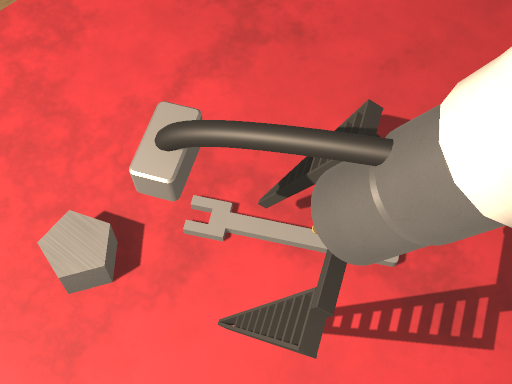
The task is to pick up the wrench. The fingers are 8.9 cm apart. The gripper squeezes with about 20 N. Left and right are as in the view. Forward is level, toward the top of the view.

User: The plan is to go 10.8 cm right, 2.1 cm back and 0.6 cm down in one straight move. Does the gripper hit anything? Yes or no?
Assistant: No
